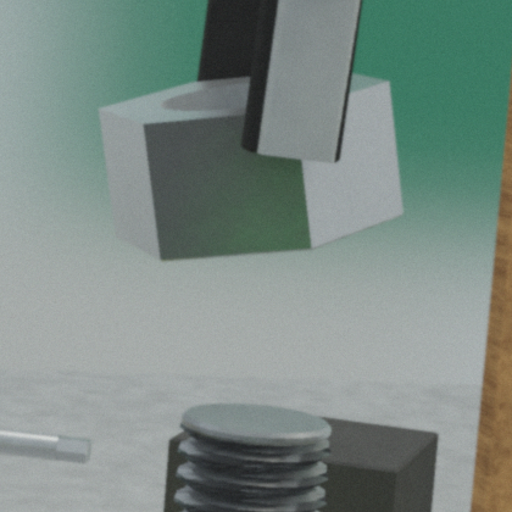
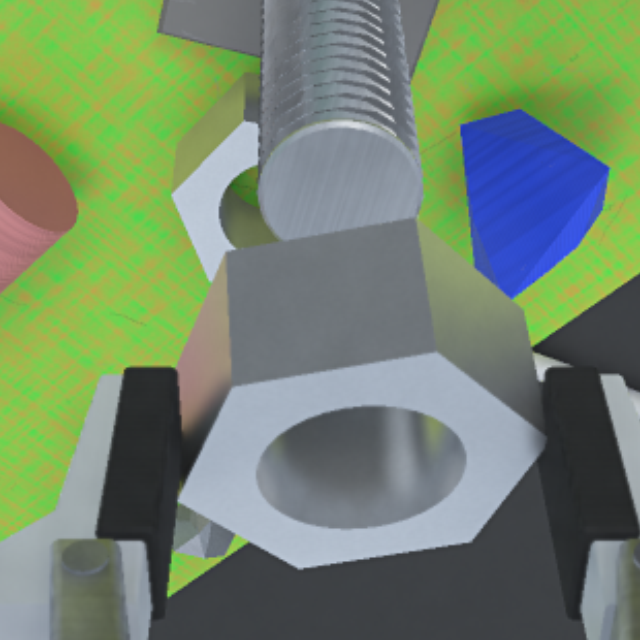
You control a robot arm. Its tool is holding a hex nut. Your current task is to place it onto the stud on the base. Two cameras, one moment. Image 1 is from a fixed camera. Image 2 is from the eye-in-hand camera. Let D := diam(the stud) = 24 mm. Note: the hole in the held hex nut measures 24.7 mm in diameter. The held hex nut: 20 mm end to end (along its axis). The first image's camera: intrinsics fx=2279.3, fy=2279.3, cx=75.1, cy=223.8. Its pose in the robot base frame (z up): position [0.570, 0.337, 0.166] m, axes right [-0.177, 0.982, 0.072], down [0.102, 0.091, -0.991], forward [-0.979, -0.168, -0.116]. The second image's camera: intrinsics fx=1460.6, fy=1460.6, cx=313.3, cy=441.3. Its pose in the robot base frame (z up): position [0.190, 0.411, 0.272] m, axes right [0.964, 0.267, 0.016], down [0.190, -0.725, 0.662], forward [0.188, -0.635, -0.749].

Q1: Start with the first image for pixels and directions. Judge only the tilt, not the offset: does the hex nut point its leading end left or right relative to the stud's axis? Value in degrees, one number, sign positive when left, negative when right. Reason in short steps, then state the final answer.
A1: Leading end at (257, 227)
20 mm back along its center line: (241, 97)
If it were straight, that would be at (267, 96)
The difference has a component of 25.7 px left
At about 6.66 px/mm, that's 25.7 / 6.66 = 3.9 mm
Its back end leans asin(3.9 / 20) = 11° that way, so its leading end points right
Answer: -11
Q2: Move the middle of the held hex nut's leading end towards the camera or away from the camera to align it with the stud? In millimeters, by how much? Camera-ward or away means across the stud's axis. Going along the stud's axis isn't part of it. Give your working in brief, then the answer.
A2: The first image: leading end at (257, 227), stud at (256, 417)
The second image: leading end at (346, 338), stud at (340, 196)
Let g be the gap along the axis, d the offset away from the first image's camera, and s the offset to the right in the first image
s ≈ -2.3 mm
In the first image it looks 28.7 mm out along the axis: 0.98 g + 0.19 d = 28.7
In the second image it looks -0.3 mm across the axis (right is positive): -0.97 d + 0.24 s = -0.3
Solving: g = 29.3 mm, d = -0.3 mm
Answer: Away, 0.3 mm
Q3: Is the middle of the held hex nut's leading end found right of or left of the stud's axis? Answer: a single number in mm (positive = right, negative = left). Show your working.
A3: Leading end at (257, 227), stud at (256, 417)
Gap along the axis ≈ 29.3 mm
Pushed straight on, it lands at (241, 416)
Its miss has a component of 15.1 px left
Scale that way ≈ 6.54 px/mm
Offset = 15.1 / 6.54 = 2.3 mm
Answer: -2.3
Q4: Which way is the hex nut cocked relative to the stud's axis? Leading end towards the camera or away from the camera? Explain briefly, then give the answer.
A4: If it were straight, the hex nut would be seen about 84° from end-on
It's seen about 78° from end-on
Its back end leans 84 - 78 = 6° towards the camera, so its leading end points away from the camera
Answer: Away
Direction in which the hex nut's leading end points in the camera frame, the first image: [0.13, 0.97, 0.19]
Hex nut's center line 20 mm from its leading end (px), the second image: (361, 468)
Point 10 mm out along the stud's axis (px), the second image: (343, 236)
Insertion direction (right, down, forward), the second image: [-0.02, -0.66, 0.75]
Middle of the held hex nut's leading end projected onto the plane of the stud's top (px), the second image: (339, 211)
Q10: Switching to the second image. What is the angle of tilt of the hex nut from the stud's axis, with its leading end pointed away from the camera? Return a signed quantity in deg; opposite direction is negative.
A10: -12
